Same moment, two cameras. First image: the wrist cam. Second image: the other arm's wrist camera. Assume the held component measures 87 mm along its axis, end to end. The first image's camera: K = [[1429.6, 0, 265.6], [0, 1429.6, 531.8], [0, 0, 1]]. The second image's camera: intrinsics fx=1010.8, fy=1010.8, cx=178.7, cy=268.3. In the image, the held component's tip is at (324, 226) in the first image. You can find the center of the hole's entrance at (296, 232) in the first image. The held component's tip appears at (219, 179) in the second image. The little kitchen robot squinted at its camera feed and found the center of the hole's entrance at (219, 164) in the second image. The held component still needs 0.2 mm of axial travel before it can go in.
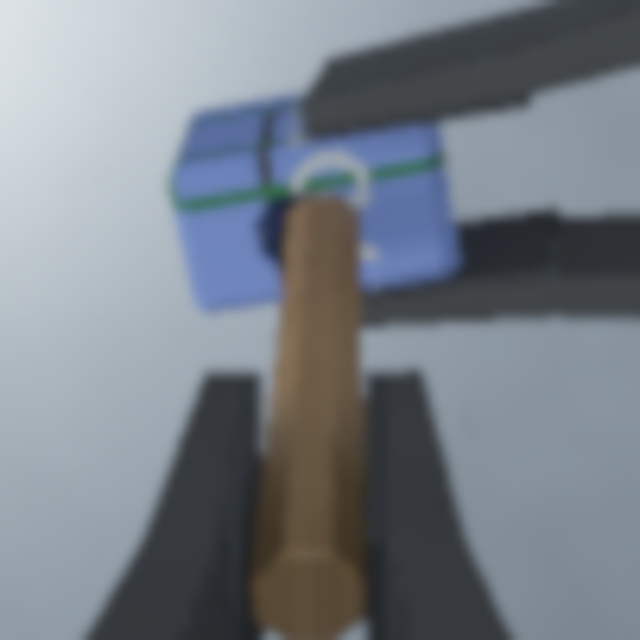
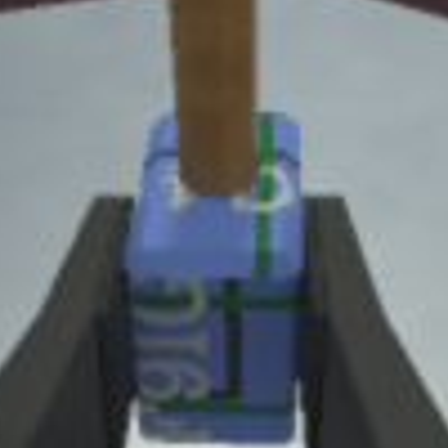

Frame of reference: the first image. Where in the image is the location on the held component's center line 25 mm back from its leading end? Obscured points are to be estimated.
(321, 301)

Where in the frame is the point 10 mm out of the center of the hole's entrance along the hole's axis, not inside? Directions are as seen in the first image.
(293, 259)

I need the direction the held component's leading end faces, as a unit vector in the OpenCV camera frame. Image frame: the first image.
[0.05, -0.53, 0.84]

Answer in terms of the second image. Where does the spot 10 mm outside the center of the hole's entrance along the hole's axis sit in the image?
(217, 95)

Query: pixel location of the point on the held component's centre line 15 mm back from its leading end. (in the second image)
(215, 71)

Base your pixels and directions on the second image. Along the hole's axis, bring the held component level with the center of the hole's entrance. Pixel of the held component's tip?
(219, 180)

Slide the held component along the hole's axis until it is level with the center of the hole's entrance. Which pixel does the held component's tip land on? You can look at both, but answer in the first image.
(324, 226)

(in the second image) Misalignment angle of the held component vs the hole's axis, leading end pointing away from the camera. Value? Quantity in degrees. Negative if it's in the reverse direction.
0

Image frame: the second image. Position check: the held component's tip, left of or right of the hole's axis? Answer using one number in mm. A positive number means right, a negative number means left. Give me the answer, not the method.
-0.1

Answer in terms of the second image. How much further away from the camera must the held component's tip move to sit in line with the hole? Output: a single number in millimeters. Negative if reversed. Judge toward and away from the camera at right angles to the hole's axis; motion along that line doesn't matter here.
3.9

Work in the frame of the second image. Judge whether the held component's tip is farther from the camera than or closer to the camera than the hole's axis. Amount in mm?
3.9 mm closer
